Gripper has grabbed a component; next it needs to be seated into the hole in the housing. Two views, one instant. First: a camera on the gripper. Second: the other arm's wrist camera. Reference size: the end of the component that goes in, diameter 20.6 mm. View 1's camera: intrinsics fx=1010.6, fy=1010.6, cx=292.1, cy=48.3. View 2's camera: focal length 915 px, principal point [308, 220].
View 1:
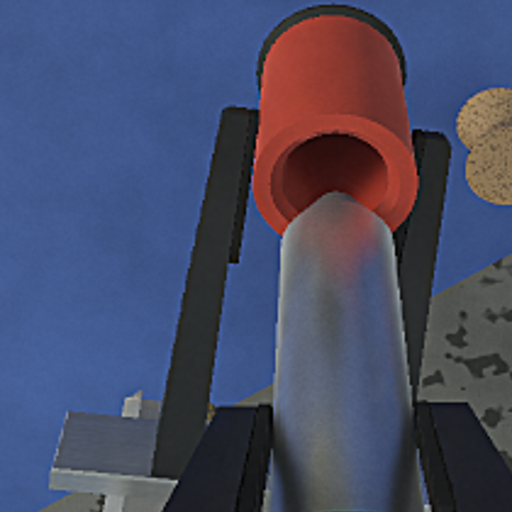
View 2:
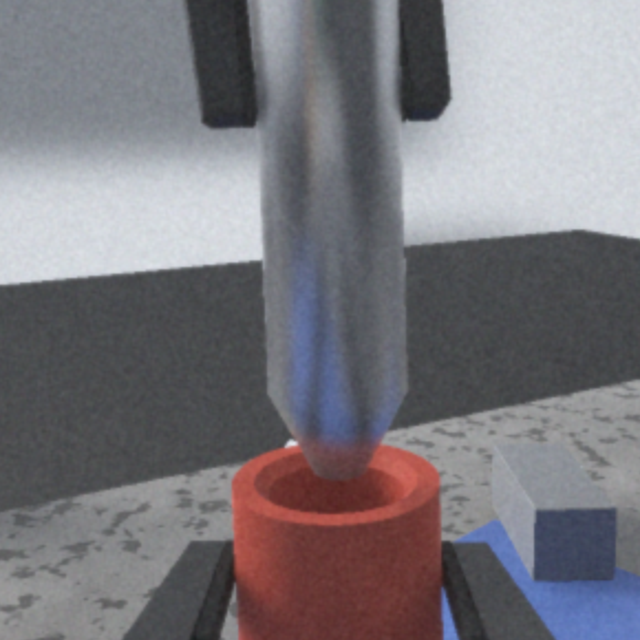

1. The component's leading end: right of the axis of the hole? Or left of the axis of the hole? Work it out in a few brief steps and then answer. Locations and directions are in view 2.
Tip at [340, 469], hole at [335, 478]
Gap along the axis ≈ 2.8 mm
Pushed straight in, it lands at [340, 487]
Its miss has a component of 5.0 px right
Scale that way ≈ 6.56 px/mm
Offset = 5.0 / 6.56 = 0.8 mm
=> Right

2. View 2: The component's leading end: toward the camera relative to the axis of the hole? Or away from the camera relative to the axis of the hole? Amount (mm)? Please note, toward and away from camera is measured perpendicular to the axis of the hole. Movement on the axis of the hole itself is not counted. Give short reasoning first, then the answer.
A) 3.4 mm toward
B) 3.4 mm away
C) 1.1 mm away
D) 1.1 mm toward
View 2: tip at [340, 469], hole at [335, 478]
View 1: tip at [336, 208], hole at [334, 185]
Let g be the gap along the axis, d the offset away from view 2's camera, and s the offset to the right in view 2
s ≈ 0.8 mm
In view 2 it looks 1.3 mm out along the axis: 0.92 g + 0.38 d = 1.3
In view 1 it looks 4.5 mm out along the axis: 0.56 g - 0.81 d + 0.15 s = 4.5
Solving: g = 2.8 mm, d = -3.4 mm
=> A
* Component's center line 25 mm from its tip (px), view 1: [339, 295]
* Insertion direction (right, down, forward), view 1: [0.02, -0.45, 0.89]
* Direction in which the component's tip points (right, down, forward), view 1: [0.02, -0.45, 0.89]
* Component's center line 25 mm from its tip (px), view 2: [334, 306]
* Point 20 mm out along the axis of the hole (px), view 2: [331, 351]
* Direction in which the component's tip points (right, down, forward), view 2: [0.04, 0.99, 0.12]
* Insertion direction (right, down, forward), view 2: [0.04, 0.99, 0.12]
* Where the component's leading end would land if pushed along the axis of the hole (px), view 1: [336, 200]
